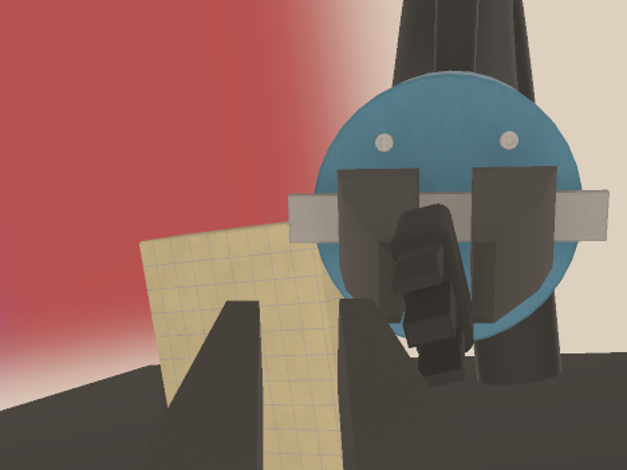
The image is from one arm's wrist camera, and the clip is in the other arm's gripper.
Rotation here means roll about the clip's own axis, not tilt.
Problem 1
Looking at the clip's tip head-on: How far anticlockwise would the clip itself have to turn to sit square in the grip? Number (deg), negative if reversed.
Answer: -14

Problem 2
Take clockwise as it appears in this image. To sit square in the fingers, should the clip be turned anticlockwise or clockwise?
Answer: clockwise

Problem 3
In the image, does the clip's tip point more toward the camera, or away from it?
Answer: toward
